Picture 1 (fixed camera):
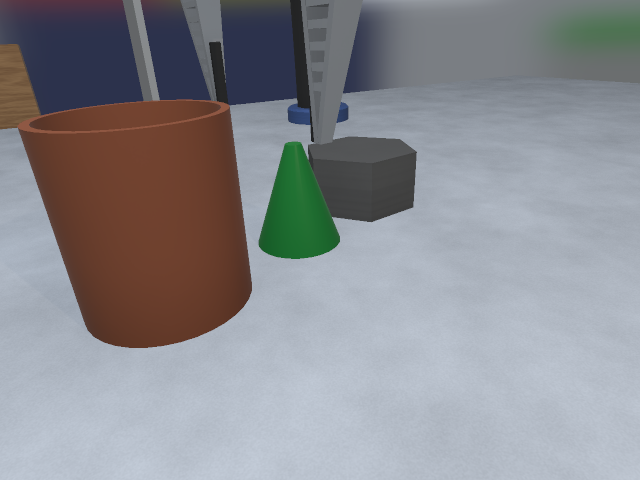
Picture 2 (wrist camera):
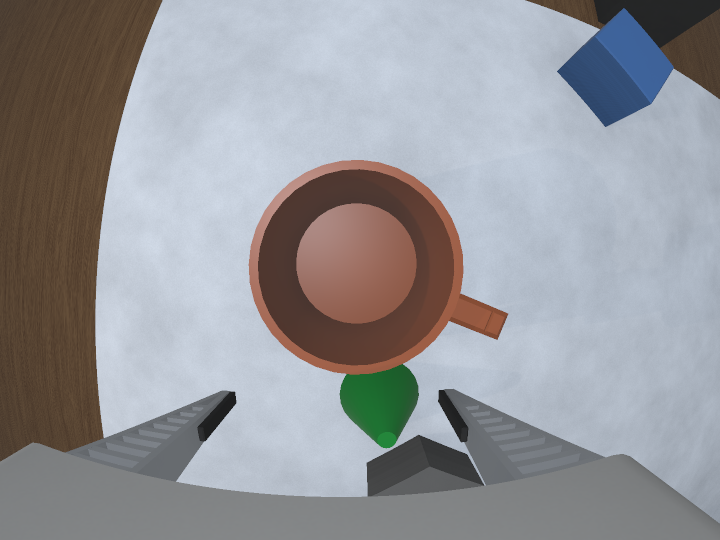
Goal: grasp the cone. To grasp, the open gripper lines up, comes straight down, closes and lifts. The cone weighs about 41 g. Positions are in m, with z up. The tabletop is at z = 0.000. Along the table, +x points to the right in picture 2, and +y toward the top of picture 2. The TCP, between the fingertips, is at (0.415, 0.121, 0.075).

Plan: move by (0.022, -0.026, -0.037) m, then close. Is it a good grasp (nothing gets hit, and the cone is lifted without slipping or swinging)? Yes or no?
Yes
